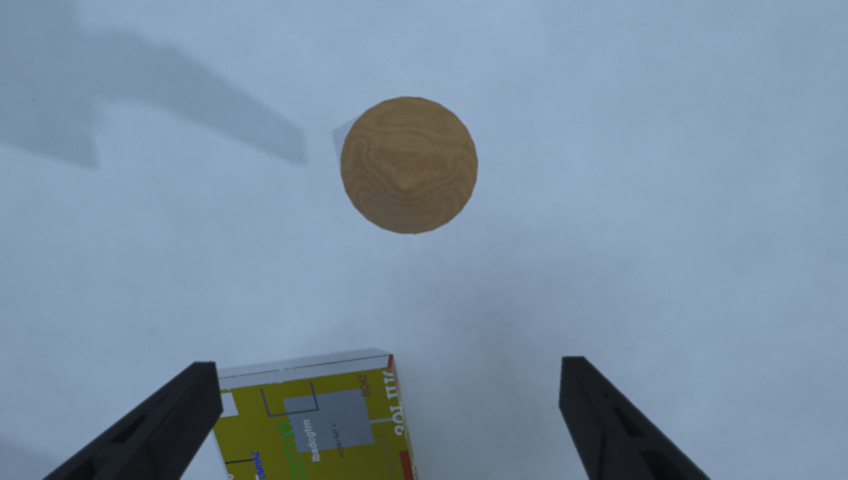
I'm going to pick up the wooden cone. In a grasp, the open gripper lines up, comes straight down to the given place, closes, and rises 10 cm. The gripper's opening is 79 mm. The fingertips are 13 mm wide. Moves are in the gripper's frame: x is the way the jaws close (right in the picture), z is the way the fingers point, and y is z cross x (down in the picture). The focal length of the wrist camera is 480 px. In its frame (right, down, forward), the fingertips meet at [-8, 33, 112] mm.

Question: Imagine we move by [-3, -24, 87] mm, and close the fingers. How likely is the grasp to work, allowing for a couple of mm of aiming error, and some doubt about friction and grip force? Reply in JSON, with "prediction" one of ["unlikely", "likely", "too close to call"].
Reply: {"prediction": "too close to call"}
